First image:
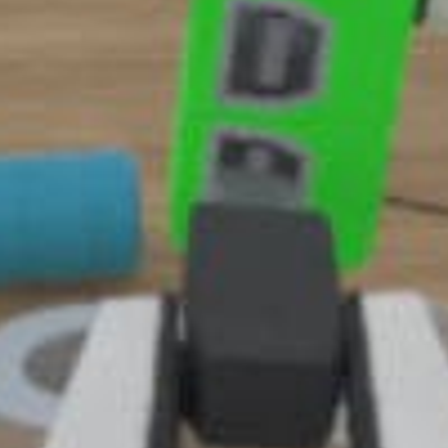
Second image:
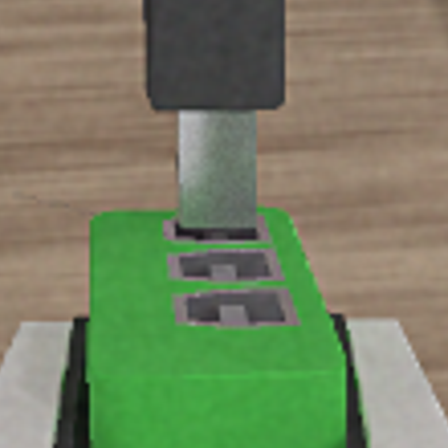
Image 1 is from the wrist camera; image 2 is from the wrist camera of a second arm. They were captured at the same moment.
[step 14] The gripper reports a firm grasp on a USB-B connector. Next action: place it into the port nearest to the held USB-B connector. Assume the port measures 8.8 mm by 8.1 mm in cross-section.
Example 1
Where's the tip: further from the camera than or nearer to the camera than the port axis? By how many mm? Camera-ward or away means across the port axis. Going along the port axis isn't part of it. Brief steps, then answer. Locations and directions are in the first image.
The first image: tip at [251, 207], port at [256, 182]
The second image: tip at [215, 220], port at [215, 229]
Let g be the gap along the axis, d the offset away from the first image's camera, and s the offset to the right in the first image
s ≈ -0.7 mm
In the first image it looks 2.4 mm out along the axis: 0.36 g + 0.93 d = 2.4
In the second image it looks 0.8 mm out along the axis: 0.96 g + 0.25 d - 0.07 s = 0.8
Solving: g = 0.1 mm, d = 2.5 mm
So: further, 2.5 mm

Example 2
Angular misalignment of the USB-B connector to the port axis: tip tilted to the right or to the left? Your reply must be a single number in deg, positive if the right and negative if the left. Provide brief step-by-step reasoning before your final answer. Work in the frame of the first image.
Tip at [251, 207]
30 mm back along its center line: [261, 339]
If it were straight, that would be at [261, 339]
The difference has a component of 0.0 px to the left
At about 11.98 px/mm, that's 0.0 / 11.98 = 0.0 mm
Its back end leans asin(0.0 / 30) = 0° that way
So: 0

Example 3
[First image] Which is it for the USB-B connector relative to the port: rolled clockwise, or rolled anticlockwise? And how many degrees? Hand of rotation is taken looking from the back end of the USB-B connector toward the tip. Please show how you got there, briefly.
Across its tip, its midline runs from [214, 204] to [289, 210]
Matched to the port, that would run from [214, 203] to [288, 211]
So it's rolled about 2° anticlockwise
So: anticlockwise, 2°
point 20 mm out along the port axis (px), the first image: [263, 263]
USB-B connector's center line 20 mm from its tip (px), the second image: [213, 18]
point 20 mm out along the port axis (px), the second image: [213, 24]
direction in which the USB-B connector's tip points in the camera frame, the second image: [0.02, 0.94, 0.34]
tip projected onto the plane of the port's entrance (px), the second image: [215, 222]
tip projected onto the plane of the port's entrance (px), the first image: [251, 207]

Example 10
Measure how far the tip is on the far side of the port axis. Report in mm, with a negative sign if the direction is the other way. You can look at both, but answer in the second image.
2.6

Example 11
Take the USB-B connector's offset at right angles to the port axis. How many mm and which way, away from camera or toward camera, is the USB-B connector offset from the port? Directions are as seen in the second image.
2.6 mm away from the camera.

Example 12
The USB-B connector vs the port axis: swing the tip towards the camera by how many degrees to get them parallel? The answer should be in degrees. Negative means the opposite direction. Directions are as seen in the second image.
0
